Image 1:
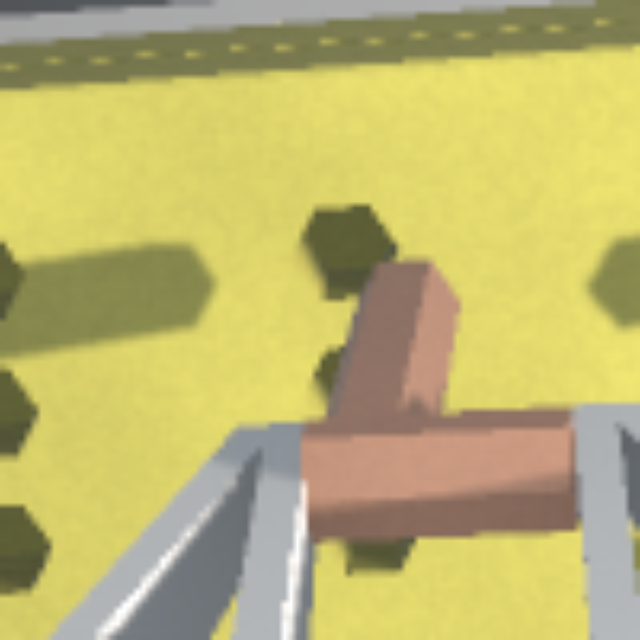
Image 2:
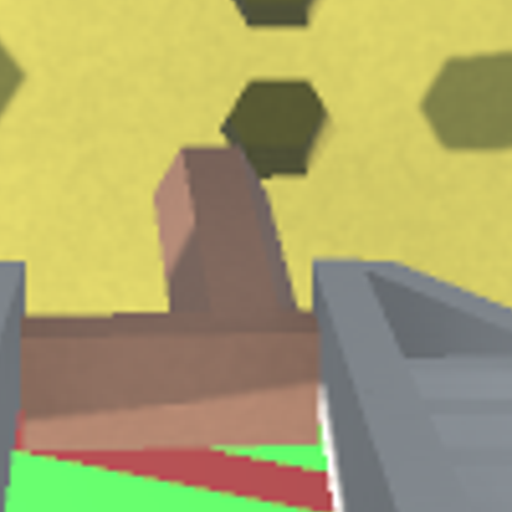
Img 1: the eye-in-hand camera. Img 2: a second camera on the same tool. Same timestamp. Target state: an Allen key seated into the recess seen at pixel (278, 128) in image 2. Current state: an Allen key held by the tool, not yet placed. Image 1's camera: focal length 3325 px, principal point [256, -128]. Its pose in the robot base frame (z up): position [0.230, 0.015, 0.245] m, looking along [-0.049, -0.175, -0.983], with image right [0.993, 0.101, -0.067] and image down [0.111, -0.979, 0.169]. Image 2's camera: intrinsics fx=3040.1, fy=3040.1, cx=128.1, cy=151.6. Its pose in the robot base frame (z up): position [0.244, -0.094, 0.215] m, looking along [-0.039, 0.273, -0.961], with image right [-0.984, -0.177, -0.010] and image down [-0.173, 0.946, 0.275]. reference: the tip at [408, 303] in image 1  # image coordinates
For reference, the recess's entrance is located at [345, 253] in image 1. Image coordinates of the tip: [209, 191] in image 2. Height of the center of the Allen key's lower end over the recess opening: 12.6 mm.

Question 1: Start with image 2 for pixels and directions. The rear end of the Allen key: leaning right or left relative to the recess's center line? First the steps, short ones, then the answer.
Tip at [209, 191]
30 mm back along its center line: [247, 374]
If it were straight, that would be at [219, 373]
The difference has a component of 27.4 px right
At about 21.04 px/mm, that's 27.4 / 21.04 = 1.3 mm
Its rear end leans asin(1.3 / 30) = 2° that way, so its tip points left
Answer: right
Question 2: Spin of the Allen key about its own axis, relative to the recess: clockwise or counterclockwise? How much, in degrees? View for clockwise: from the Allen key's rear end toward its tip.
0 degrees
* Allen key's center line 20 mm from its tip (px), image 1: [384, 410]
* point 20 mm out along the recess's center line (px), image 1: [331, 348]
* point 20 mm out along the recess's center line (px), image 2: [292, 227]
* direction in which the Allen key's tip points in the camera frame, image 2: [-0.03, -0.28, 0.96]
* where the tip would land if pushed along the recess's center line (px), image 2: [206, 132]
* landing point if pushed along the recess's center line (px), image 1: [412, 245]
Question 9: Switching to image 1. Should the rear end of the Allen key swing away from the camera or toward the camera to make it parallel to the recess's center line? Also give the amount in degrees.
0 degrees
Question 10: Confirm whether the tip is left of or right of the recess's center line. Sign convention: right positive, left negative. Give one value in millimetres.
4.3
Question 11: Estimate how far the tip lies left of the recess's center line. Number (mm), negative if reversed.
-4.3
